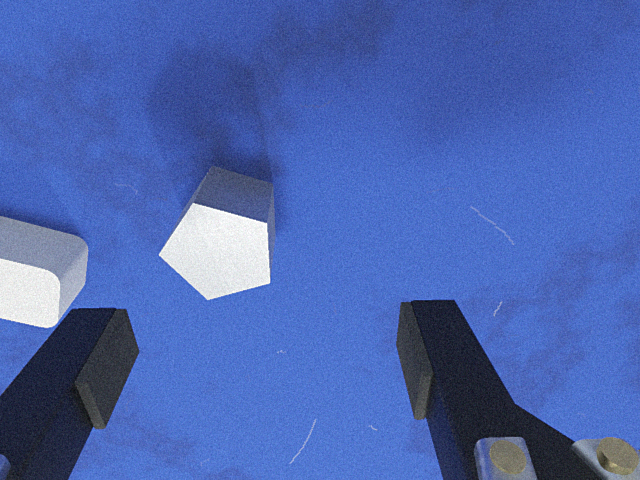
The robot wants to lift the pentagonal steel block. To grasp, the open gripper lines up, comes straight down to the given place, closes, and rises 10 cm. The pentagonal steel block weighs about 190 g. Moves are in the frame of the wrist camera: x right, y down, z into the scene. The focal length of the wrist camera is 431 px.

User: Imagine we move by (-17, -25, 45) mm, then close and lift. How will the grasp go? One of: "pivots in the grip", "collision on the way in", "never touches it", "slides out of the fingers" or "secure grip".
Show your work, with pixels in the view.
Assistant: Open fingertips: (142, 221) and (321, 217)
Their height above the table: 20 mm
Way in: clear.
The fingers overlap it by 9 mm from their tips.
Width at the pads: 31 mm
Once gripped, the pads press on it about 20° from head-on.
Weight: about 190 g
Center of mass: (227, 231), 7 mm horizontally from the middle of where it's gripped
The pads can hold that.
Answer: secure grip

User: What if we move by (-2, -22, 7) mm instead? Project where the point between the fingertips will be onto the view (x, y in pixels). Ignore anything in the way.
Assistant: (263, 228)

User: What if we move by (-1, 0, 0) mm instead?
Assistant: (260, 326)
